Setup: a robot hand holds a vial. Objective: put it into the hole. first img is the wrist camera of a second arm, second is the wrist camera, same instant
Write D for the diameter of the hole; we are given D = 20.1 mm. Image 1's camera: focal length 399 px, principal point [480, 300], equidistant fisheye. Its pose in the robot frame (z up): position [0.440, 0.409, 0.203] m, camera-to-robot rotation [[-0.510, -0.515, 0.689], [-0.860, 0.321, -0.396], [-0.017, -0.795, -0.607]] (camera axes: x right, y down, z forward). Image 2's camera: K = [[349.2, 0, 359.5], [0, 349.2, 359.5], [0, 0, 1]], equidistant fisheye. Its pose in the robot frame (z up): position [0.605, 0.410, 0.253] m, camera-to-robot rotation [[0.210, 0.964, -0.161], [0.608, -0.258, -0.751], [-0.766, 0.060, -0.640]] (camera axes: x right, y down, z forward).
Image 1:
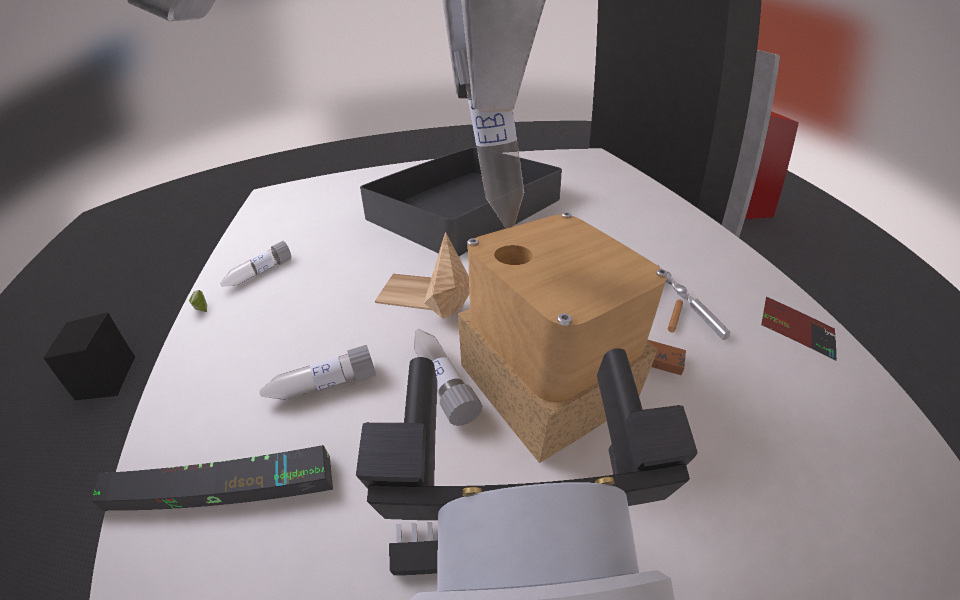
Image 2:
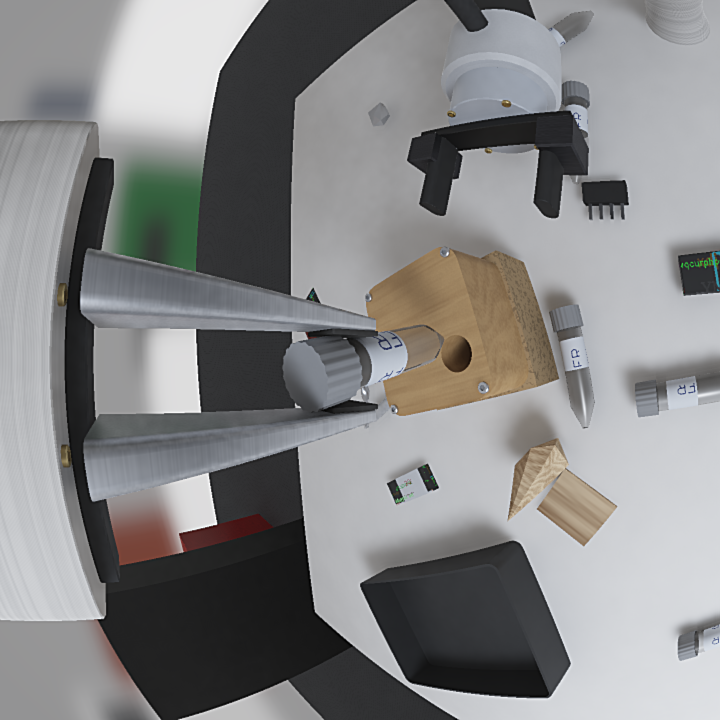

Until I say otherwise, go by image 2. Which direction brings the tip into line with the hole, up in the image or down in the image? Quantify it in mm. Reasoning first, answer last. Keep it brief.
Tip at [440, 339], hole at [456, 353]
Gap along the axis ≈ 20.9 mm
Pushed straight in, it lands at [463, 338]
Its miss has a component of 14.5 px up in the image
Scale that way ≈ 1.89 px/mm
Offset = 14.5 / 1.89 = 7.7 mm
Final answer: down, 7.7 mm
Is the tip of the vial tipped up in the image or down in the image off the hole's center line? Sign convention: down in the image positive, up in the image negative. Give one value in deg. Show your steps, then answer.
Tip at [440, 339]
50 mm back along its center line: [373, 358]
If it were straight, that would be at [360, 341]
The difference has a component of 17.1 px down in the image
At about 2.69 px/mm, that's 17.1 / 2.69 = 6.4 mm
Its back end leans asin(6.4 / 50) = 7° that way, so its tip points up in the image
Final answer: -7
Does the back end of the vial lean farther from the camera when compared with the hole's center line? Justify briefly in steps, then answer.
If it were straight, the vial would be seen about 37° from end-on
It's seen about 31° from end-on
Its back end leans 37 - 31 = 6° closer to the camera, so its tip points farther from the camera
Final answer: no
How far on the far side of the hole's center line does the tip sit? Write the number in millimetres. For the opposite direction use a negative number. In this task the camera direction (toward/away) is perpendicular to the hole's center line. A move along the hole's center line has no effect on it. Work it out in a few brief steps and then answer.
Image 2: tip at [440, 339], hole at [456, 353]
Image 1: tip at [509, 226], hole at [513, 254]
Let g be the gap along the axis, d the offset away from image 2's camera, and s the offset downward in image 2
s ≈ -7.6 mm
In image 2 it looks 7.0 mm out along the axis: 0.56 g + 0.82 d + 0.03 s = 7.0
In image 1 it looks 13.3 mm out along the axis: 0.86 g + 0.19 d + 0.48 s = 13.3
Solving: g = 20.9 mm, d = -5.5 mm
Final answer: -5.5
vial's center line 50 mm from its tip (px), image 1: [493, 121]
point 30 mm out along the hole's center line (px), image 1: [515, 201]
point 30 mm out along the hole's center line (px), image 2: [420, 356]
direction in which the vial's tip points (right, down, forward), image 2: [0.67, -0.18, 0.72]
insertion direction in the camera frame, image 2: [0.77, -0.06, 0.64]
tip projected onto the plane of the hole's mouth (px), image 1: [508, 263]
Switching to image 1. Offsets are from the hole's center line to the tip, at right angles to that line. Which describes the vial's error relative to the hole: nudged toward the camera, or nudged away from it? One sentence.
It's nudged toward the camera.
